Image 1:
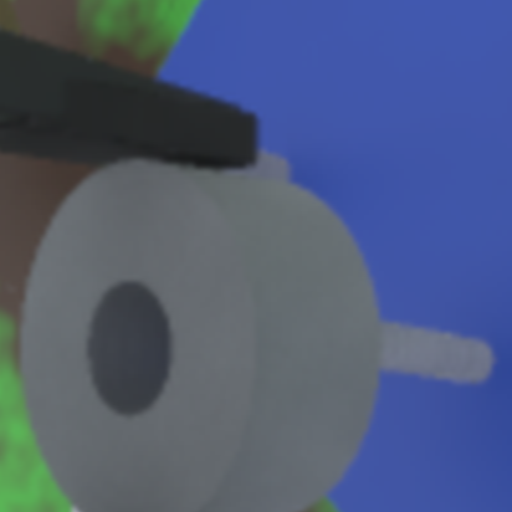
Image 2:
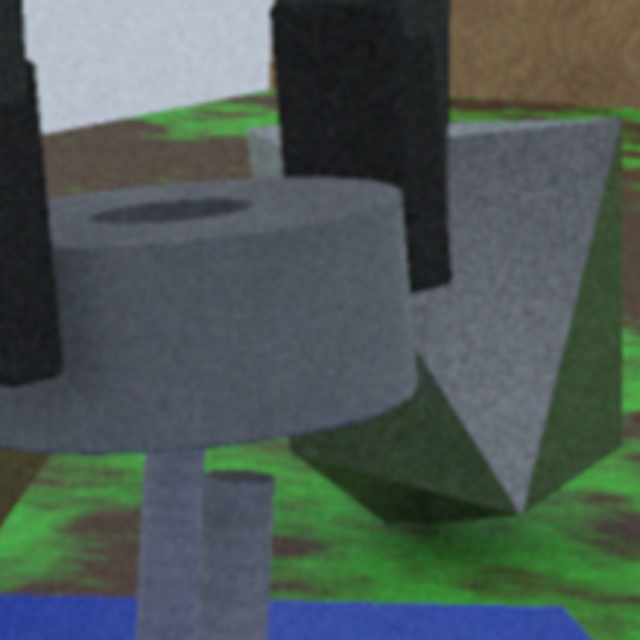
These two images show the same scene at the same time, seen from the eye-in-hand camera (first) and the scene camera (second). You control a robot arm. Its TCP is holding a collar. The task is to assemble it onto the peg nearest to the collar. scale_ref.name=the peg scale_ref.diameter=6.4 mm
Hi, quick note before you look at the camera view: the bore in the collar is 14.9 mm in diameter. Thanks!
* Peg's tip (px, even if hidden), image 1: (322, 334)
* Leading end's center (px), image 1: (259, 349)
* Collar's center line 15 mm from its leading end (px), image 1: (150, 348)
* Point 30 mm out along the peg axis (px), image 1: (117, 298)
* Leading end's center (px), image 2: (188, 405)
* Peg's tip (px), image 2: (239, 476)
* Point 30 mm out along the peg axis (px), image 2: (255, 143)
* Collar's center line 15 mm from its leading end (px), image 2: (174, 241)
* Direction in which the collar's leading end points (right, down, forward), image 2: [0.09, 0.99, 0.10]
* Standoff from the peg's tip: 6 mm
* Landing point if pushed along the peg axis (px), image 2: (185, 470)
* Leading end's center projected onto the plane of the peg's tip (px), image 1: (294, 354)
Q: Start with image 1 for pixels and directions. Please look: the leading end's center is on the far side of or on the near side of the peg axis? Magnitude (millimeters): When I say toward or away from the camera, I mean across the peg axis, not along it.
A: Far side, 4 mm
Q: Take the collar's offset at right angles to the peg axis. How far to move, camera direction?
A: 4 mm toward the camera.
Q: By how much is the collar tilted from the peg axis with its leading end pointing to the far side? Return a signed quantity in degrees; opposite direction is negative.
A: -4
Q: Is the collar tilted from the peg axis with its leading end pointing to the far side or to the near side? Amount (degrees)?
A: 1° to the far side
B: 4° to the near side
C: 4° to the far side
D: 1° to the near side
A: B
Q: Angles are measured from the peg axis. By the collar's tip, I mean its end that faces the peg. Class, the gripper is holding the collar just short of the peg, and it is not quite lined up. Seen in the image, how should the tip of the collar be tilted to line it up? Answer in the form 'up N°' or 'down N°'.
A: down 7°
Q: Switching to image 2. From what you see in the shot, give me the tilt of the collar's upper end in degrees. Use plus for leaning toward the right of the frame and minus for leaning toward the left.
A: -8°
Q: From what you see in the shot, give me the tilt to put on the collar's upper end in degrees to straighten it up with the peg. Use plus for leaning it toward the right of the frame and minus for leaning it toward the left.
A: 8°
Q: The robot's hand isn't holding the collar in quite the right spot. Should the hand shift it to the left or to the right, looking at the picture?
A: It should shift it to the right.
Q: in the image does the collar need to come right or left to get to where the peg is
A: right
